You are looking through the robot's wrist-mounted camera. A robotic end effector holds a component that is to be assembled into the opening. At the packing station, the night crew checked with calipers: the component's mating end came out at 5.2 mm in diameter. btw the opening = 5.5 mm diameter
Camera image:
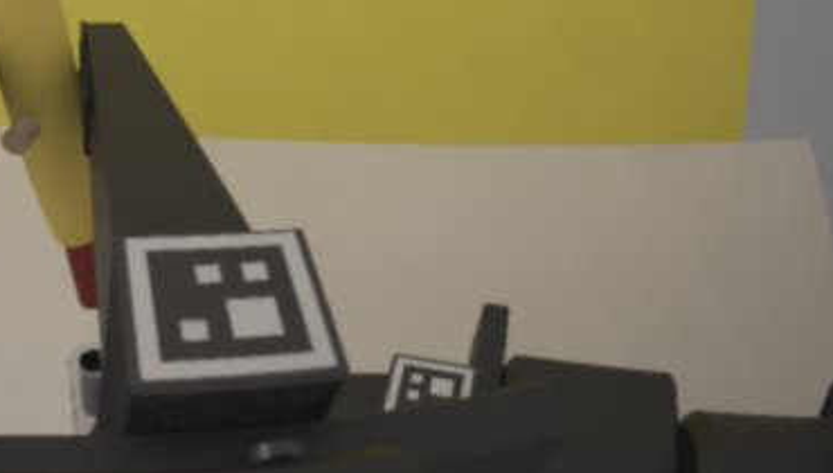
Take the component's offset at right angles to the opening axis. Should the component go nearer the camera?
No
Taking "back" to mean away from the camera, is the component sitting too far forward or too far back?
too far forward
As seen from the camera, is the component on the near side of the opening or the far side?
near
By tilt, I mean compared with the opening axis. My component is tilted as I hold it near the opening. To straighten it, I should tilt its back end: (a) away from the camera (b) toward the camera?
b
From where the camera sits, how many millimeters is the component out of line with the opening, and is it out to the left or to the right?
0.9 mm, to the right
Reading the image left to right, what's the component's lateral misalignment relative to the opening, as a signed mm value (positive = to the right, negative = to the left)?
+0.9 mm
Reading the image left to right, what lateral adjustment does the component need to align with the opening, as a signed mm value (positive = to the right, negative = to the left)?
-0.9 mm
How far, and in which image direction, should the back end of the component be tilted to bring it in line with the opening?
8° to the right
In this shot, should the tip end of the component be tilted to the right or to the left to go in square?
It should be tilted to the left.
